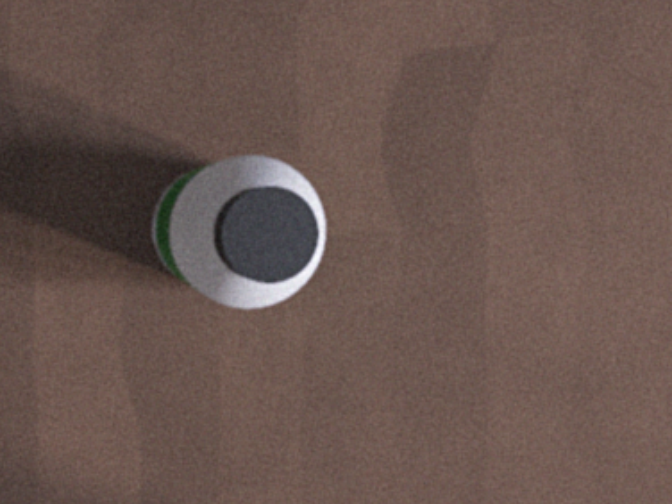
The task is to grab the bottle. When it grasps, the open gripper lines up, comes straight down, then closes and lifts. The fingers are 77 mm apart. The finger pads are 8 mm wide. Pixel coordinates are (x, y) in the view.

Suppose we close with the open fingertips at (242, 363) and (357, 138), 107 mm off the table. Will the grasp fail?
Yes
